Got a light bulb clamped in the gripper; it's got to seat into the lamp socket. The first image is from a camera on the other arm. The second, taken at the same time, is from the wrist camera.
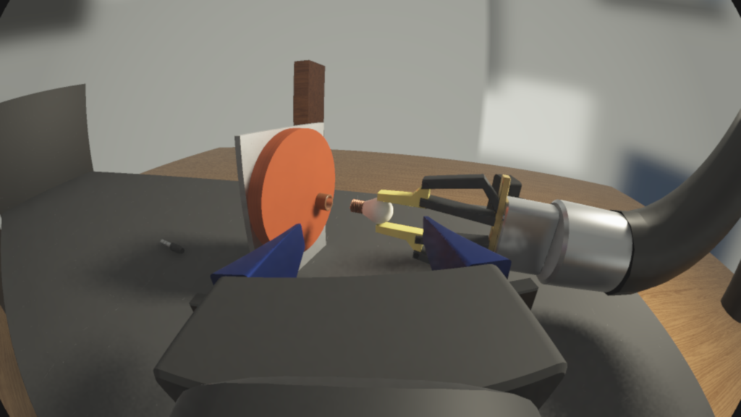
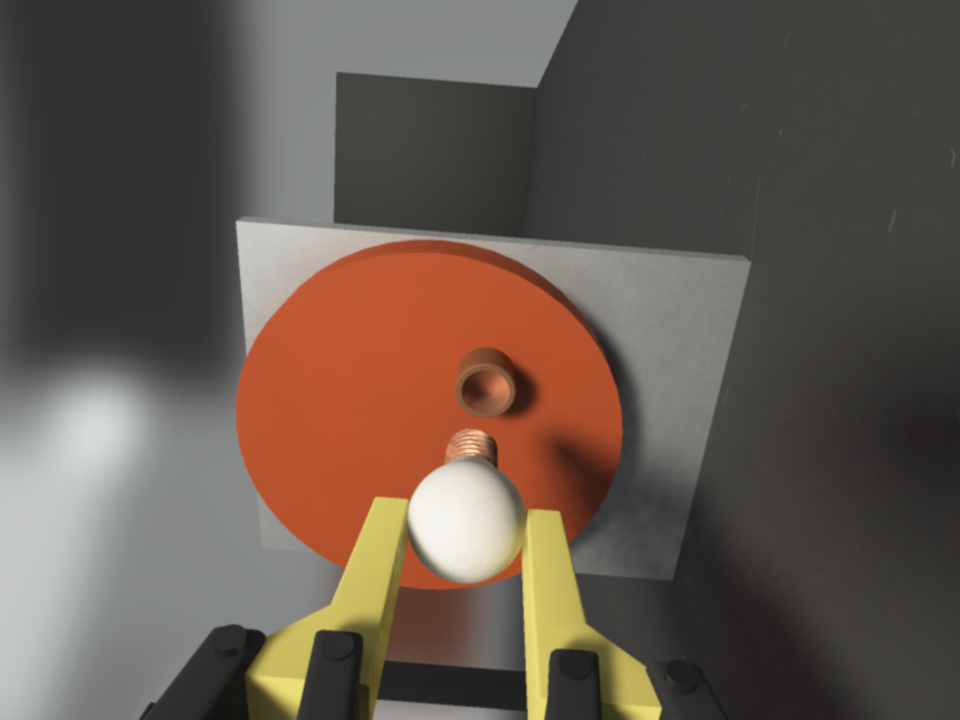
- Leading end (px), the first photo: (352, 205)
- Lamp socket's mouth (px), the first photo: (329, 202)
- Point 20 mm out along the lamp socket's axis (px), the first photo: (348, 206)
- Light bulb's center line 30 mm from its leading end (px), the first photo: (384, 211)
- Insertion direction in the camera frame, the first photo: [-0.94, -0.17, 0.31]
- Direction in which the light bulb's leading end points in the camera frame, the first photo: [-0.94, -0.17, 0.31]
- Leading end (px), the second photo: (472, 449)
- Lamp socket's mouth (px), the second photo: (485, 392)
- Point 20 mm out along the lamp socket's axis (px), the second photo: (483, 430)
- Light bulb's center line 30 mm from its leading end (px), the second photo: (465, 533)
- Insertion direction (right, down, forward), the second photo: [0.03, -0.41, 0.91]
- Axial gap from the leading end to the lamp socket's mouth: 25 mm
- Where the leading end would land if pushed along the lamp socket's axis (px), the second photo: (476, 398)
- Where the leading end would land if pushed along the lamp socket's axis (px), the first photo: (328, 201)

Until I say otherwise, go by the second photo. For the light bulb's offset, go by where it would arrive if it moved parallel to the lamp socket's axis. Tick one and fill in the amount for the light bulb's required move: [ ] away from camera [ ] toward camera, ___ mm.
Toward camera, 2 mm

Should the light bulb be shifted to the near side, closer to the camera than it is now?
Yes

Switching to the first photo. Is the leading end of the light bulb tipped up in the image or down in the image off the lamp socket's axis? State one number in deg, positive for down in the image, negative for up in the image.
0

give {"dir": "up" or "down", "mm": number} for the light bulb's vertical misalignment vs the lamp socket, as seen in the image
{"dir": "up", "mm": 1}

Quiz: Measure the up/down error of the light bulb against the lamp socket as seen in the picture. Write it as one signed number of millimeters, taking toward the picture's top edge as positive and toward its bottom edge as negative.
+1 mm
